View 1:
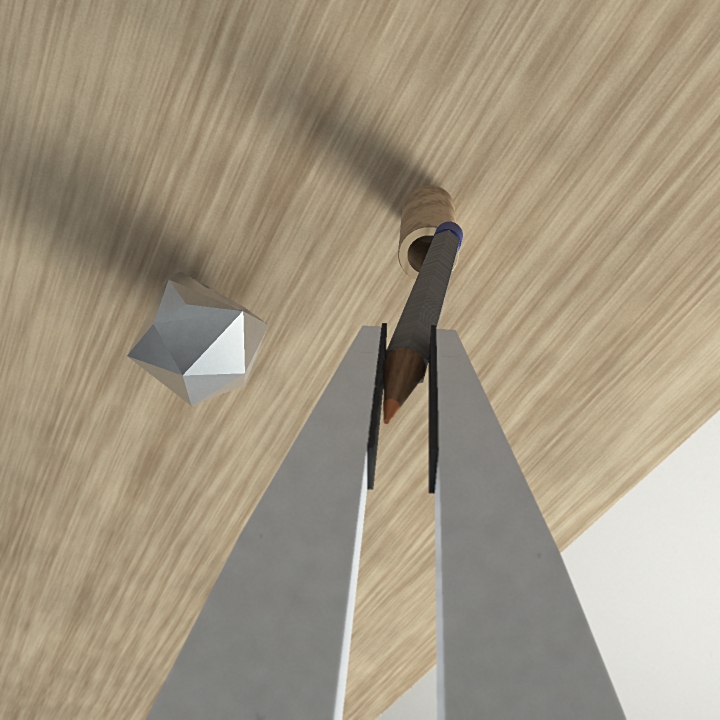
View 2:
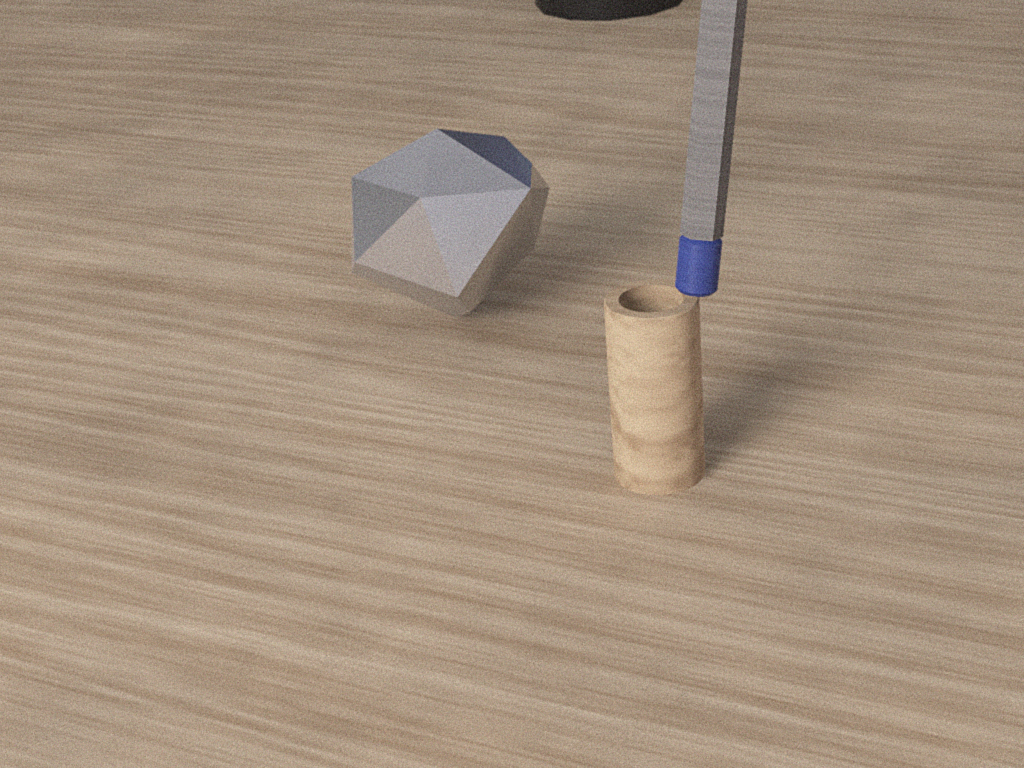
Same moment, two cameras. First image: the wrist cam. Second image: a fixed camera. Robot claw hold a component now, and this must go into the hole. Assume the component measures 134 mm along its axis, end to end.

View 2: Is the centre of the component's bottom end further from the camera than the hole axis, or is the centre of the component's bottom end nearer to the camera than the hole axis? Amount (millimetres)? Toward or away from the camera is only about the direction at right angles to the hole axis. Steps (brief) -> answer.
View 2: leading end at (695, 291), hole at (651, 298)
View 1: leading end at (449, 234), hole at (428, 255)
Let g be the gap along the axis, d the offset away from view 2's camera, and s the offset to the right in view 2
s ≈ 10.3 mm
In view 2 it looks 1.0 mm out along the axis: 0.91 g + 0.41 d - 0.01 s = 1.0
In view 1 it looks 7.3 mm across the axis (right is positive): -0.99 d + 0.16 s = 7.3
Solving: g = 3.8 mm, d = -5.7 mm
Answer: Nearer, 5.7 mm
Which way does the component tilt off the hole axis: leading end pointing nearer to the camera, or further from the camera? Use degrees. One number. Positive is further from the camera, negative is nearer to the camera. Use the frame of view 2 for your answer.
-8
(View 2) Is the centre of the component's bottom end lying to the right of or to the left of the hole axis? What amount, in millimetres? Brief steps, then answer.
Leading end at (695, 291), hole at (651, 298)
Gap along the axis ≈ 3.7 mm
Pushed straight in, it lands at (696, 306)
Its miss has a component of 44.6 px to the right
Scale that way ≈ 4.33 px/mm
Offset = 44.6 / 4.33 = 10.3 mm
Answer: Right, 10.3 mm
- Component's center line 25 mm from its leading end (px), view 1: (442, 253)
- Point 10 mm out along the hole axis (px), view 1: (428, 266)
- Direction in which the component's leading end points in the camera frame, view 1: [0.20, -0.41, 0.89]
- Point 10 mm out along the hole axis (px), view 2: (649, 258)
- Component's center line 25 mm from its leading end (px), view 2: (706, 185)
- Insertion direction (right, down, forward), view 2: [0.08, 0.89, 0.45]
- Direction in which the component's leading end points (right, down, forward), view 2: [-0.06, 0.94, 0.34]
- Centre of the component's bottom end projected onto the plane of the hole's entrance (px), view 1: (448, 230)
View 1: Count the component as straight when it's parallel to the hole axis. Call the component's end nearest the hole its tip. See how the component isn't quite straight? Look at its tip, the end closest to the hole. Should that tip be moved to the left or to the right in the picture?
Left
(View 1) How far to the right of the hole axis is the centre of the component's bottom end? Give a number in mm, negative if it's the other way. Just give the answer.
7.6
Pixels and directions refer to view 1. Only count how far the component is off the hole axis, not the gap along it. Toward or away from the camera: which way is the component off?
Toward the camera
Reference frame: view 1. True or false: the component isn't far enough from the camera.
True
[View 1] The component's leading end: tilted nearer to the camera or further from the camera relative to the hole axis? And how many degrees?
Further, 9°
